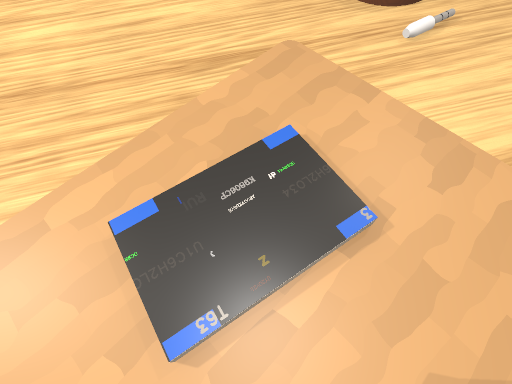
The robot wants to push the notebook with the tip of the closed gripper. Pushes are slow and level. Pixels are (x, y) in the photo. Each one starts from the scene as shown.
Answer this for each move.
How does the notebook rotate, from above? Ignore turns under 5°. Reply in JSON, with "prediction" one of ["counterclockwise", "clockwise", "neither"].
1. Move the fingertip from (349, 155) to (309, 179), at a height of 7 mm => {"prediction": "neither"}
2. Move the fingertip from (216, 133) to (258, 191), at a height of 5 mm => {"prediction": "clockwise"}
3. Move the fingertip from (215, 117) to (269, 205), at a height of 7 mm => {"prediction": "clockwise"}
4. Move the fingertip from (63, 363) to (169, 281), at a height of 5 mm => {"prediction": "neither"}
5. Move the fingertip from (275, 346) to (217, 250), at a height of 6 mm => {"prediction": "clockwise"}
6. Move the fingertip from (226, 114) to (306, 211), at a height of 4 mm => {"prediction": "clockwise"}
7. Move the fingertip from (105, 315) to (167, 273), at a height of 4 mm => {"prediction": "neither"}
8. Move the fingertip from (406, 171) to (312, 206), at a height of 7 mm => {"prediction": "neither"}
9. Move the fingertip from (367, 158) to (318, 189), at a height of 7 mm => {"prediction": "neither"}
